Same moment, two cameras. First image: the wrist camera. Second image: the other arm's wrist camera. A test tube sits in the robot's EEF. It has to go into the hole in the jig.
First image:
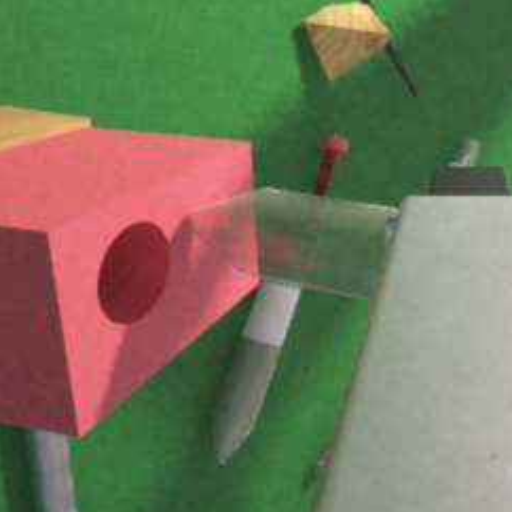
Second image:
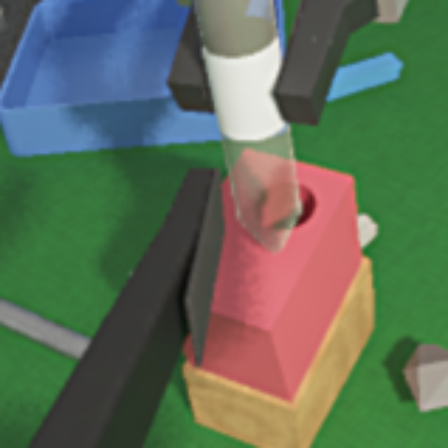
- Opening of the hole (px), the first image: (136, 272)
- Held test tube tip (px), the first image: (193, 219)
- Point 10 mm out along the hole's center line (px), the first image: (179, 278)
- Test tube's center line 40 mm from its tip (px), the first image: (349, 247)
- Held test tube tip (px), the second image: (275, 247)
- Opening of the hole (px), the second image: (285, 205)
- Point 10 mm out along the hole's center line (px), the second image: (281, 186)
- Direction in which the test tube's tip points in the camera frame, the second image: [0.06, 0.68, 0.73]
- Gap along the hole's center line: 1.3 mm
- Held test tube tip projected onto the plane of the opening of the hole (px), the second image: (275, 250)
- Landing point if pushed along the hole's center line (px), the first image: (188, 219)
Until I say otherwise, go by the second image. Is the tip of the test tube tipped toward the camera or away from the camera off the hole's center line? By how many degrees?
Toward, 5 deg
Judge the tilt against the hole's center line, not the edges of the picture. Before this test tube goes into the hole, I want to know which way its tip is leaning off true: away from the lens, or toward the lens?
Toward the lens
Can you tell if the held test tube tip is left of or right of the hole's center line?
Left
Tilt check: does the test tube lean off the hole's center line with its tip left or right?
Left
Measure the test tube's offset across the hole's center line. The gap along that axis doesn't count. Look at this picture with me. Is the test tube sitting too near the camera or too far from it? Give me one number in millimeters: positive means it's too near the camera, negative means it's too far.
+17.6 mm
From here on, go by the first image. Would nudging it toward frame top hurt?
Yes
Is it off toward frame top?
Yes
